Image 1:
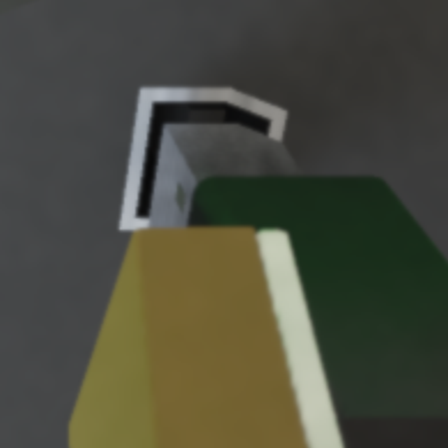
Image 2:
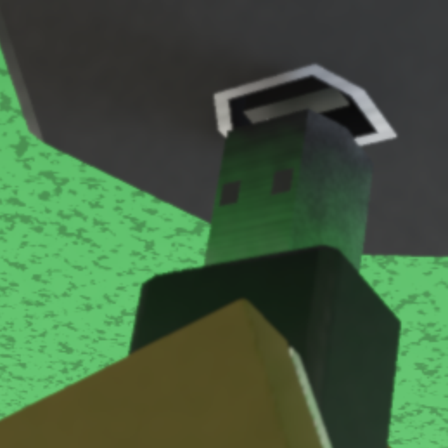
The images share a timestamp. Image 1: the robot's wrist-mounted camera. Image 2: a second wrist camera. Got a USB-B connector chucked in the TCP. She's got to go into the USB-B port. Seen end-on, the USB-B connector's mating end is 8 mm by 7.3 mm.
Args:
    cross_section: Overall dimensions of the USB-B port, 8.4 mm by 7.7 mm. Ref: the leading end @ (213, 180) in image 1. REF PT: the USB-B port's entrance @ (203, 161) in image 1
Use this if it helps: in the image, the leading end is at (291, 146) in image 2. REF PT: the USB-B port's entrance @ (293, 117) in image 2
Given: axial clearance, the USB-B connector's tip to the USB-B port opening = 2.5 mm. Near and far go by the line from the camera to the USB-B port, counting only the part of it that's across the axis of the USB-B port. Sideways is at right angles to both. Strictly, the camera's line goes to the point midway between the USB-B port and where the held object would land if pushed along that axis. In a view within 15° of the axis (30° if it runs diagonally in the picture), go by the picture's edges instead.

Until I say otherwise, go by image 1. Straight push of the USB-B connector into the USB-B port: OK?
Yes. It's lined up and straight, so guide it straight in.

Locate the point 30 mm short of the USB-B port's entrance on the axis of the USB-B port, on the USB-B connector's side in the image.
(363, 440)

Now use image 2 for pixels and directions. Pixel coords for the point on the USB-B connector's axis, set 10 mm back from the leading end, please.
(272, 270)

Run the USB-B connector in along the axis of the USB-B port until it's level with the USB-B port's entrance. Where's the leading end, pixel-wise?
(295, 117)

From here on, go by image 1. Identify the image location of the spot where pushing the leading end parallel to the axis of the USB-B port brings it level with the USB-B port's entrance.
(203, 163)

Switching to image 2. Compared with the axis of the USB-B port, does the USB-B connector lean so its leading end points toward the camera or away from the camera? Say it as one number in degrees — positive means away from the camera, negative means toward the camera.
0
